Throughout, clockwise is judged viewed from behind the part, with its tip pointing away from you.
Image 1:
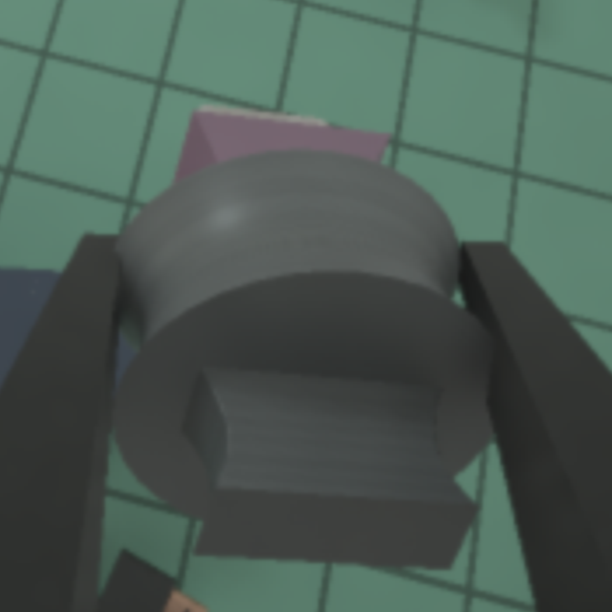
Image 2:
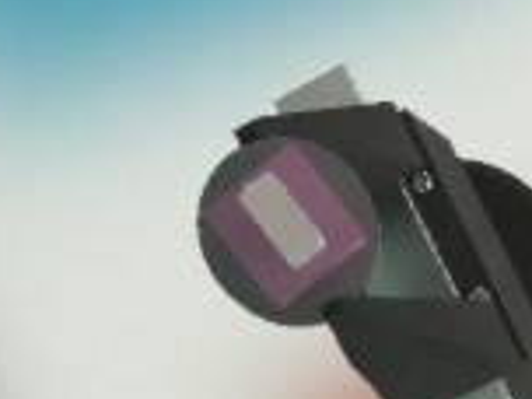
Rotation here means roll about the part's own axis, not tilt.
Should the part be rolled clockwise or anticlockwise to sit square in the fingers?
anticlockwise
